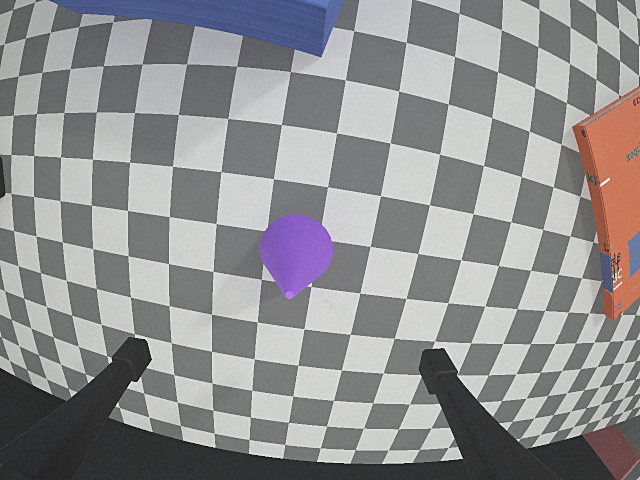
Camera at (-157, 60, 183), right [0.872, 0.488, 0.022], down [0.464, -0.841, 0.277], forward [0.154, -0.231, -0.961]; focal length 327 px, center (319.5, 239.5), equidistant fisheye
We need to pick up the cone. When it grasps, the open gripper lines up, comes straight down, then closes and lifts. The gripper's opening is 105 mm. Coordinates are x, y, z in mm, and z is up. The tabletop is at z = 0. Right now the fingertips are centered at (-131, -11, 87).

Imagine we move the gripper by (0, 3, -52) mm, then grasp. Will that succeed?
No.

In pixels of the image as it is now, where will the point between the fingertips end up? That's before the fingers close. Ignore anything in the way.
(293, 294)

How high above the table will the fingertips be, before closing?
35 mm

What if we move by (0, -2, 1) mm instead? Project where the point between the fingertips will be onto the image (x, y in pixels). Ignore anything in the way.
(277, 367)

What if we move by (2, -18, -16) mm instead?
(269, 369)

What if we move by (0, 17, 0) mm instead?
(301, 329)

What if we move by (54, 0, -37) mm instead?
(383, 357)

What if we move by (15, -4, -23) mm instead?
(310, 350)

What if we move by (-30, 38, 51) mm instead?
(196, 316)

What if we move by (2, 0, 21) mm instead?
(280, 403)

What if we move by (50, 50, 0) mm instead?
(466, 310)
